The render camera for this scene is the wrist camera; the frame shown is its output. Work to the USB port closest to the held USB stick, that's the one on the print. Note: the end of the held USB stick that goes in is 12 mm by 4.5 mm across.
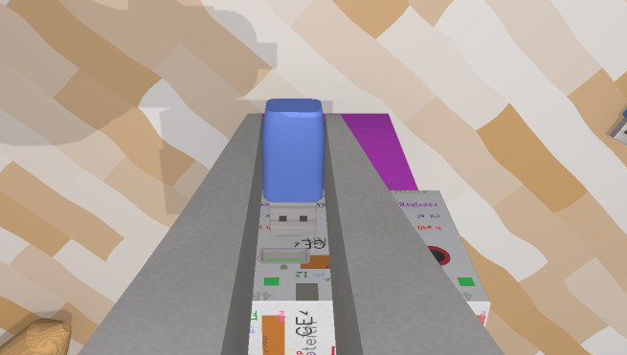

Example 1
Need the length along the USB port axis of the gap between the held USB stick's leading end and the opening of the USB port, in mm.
11.4 mm
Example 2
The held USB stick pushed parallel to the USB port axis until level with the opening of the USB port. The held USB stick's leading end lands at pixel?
(292, 265)
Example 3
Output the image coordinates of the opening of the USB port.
(284, 255)
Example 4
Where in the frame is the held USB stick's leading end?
(292, 231)
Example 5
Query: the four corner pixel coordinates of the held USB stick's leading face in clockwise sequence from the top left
(270, 226), (315, 226), (315, 236), (269, 236)
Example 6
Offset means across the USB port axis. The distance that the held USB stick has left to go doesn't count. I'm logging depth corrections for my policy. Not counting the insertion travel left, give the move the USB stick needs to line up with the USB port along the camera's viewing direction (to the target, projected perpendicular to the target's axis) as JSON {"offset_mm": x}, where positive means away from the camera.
{"offset_mm": 4.5}
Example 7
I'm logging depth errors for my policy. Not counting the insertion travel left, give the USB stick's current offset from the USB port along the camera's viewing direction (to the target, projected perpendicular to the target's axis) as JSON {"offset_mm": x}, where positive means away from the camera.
{"offset_mm": -4.5}
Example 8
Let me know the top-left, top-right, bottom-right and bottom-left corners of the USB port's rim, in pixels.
(262, 250), (306, 250), (306, 261), (261, 261)
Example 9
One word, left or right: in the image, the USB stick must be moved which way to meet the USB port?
left
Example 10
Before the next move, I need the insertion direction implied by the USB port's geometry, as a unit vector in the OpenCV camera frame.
[0.00, 0.88, 0.47]
